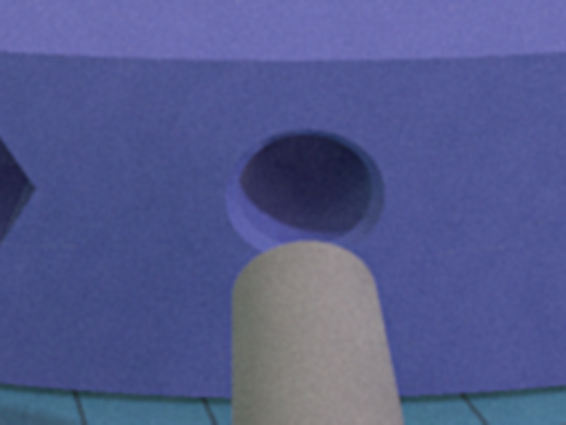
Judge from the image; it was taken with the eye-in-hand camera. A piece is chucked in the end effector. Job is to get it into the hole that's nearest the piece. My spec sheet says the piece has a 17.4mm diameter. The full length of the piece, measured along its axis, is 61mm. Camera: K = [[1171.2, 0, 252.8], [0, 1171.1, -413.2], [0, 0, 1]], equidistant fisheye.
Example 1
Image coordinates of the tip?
(304, 299)
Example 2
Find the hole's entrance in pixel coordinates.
(305, 197)
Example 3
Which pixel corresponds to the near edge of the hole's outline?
(303, 139)
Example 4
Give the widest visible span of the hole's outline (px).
136
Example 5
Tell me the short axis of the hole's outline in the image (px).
112
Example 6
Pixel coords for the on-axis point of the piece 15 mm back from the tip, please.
(311, 372)
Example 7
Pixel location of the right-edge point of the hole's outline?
(373, 194)
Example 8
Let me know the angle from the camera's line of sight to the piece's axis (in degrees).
35
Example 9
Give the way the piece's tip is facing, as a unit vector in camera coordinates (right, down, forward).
[-0.02, -0.01, 1.00]
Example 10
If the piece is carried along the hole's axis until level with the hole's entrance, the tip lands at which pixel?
(301, 190)
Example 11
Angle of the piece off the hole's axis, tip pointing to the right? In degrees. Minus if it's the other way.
-3
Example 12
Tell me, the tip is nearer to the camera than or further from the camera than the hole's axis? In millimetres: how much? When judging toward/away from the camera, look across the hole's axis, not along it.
1 mm nearer
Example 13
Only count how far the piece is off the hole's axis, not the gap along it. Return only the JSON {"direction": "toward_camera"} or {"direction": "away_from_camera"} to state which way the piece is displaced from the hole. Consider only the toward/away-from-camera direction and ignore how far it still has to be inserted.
{"direction": "toward_camera"}
